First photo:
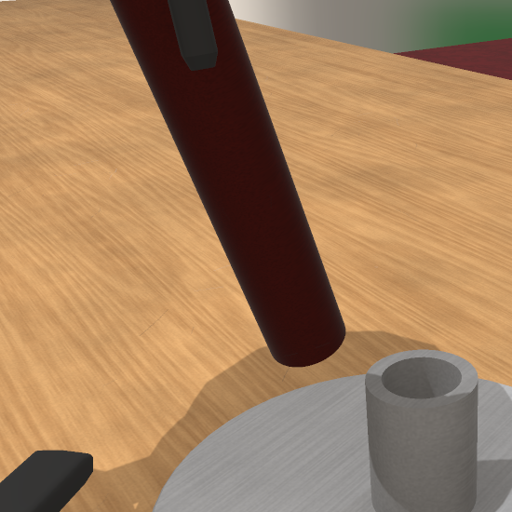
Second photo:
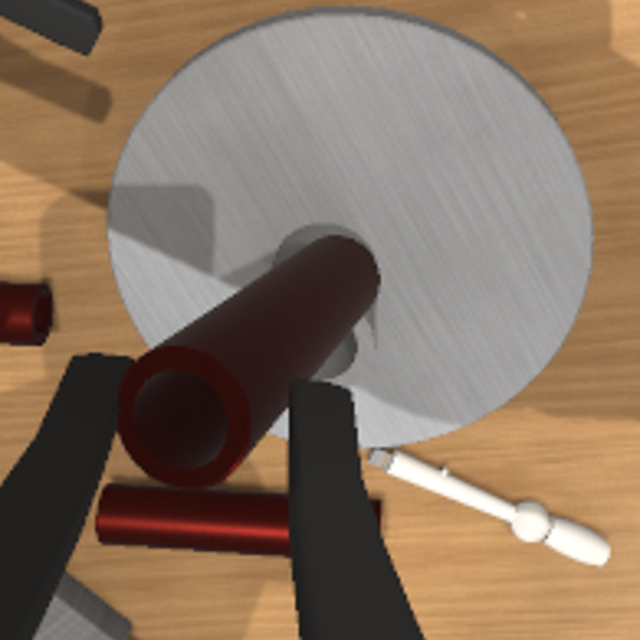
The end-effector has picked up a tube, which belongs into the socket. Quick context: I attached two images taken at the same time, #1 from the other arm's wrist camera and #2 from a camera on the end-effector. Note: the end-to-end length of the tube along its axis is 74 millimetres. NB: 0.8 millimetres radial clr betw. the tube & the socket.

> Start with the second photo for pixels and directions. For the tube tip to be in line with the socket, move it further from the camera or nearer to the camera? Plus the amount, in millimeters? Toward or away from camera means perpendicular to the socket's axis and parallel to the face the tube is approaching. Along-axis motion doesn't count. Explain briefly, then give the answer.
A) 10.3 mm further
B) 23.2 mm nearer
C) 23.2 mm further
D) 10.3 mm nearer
The second photo: tip at (337,278), socket at (314,345)
The first photo: tip at (307,338), socket at (421,377)
Let g be the gap along the axis, d the offset away from the second photo's camera, and s the offset to the right in the second photo
s ≈ 2.6 mm
In the second photo it looks -12.3 mm out along the axis: 0.55 g + 0.84 d - 0.01 s = -12.3
In the first photo it looks 8.3 mm out along the axis: 0.86 g + 0.18 d + 0.48 s = 8.3
Solving: g = 13.0 mm, d = -23.2 mm
Answer: C

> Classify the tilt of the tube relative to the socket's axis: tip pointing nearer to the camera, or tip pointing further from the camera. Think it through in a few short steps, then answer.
Tip at (337,278)
50 mm back along its center line: (250,356)
If it were straight, that would be at (315,464)
The difference has a component of 83.5 px nearer to the camera
At about 6.39 px/mm, that's 83.5 / 6.39 = 13.1 mm
Its rear end leans asin(13.1 / 50) = 15° that way, so its tip points further from the camera
Answer: Further

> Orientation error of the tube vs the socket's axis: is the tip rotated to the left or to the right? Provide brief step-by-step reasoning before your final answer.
Tip at (337,278)
50 mm back along its center line: (250,356)
If it were straight, that would be at (315,464)
The difference has a component of 78.0 px to the left
At about 7.76 px/mm, that's 78.0 / 7.76 = 10.1 mm
Its rear end leans asin(10.1 / 50) = 12° that way, so its tip points to the right
Answer: Right

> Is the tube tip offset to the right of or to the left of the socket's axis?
Right
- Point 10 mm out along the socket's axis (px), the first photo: (420,335)
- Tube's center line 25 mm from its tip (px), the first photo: (268,241)
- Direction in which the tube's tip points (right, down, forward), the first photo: [0.17, 0.73, 0.66]
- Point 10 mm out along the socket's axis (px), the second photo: (310,374)
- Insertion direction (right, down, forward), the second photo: [0.13, -0.36, 0.93]
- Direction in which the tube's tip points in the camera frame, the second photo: [0.29, -0.07, 0.95]
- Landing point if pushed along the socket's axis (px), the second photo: (340,245)
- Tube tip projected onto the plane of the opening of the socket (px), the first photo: (312,393)

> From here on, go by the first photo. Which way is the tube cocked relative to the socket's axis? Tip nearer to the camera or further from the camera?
Further

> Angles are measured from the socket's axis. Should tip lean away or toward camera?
toward
